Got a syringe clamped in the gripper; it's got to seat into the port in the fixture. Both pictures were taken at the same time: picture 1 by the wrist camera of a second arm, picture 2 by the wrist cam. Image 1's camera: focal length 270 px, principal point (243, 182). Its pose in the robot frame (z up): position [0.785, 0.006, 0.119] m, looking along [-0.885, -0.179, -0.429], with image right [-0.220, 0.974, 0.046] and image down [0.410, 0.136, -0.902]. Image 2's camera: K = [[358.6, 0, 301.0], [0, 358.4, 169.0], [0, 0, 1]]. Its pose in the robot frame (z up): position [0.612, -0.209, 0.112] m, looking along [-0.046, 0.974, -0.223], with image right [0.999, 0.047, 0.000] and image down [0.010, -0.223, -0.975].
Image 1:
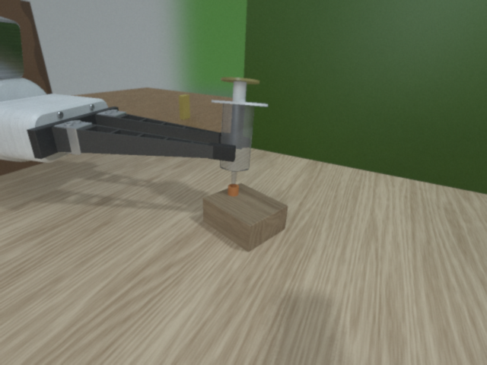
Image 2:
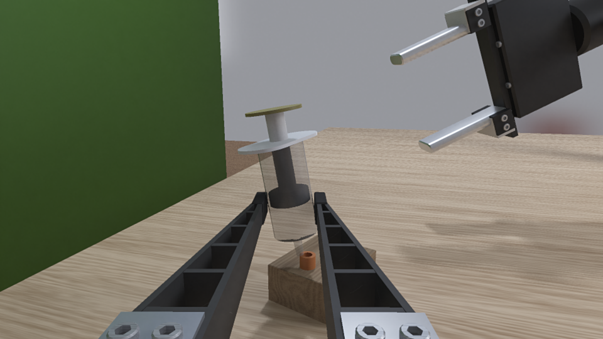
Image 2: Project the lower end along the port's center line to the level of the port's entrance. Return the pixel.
(300, 255)
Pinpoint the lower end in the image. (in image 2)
(300, 254)
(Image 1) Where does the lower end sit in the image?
(233, 183)
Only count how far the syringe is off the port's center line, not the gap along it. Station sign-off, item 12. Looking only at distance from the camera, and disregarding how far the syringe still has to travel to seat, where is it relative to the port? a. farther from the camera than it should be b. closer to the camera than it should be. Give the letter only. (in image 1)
a
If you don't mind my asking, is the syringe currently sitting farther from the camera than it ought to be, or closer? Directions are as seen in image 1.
farther
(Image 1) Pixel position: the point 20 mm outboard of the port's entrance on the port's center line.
(234, 161)
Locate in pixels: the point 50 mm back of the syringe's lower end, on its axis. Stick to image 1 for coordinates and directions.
(237, 116)
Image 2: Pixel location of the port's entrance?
(307, 254)
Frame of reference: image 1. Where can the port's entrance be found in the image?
(233, 186)
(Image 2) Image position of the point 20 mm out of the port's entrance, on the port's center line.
(307, 218)
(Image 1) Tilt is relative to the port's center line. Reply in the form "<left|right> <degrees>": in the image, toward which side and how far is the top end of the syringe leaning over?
right 2
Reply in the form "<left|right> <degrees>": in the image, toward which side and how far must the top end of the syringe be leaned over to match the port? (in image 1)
left 2
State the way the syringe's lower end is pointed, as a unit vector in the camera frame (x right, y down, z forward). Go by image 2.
[0.17, 0.96, 0.22]
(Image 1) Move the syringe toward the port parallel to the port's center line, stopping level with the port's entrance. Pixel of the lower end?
(233, 183)
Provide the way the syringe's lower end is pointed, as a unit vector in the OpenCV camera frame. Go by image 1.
[-0.07, 0.96, 0.28]
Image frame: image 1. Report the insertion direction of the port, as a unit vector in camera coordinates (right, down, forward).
[-0.05, 0.90, 0.43]
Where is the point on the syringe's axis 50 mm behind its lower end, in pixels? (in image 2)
(282, 160)
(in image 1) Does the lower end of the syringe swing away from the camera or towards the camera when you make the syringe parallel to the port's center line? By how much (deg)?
Away, 9°
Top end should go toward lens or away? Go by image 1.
toward
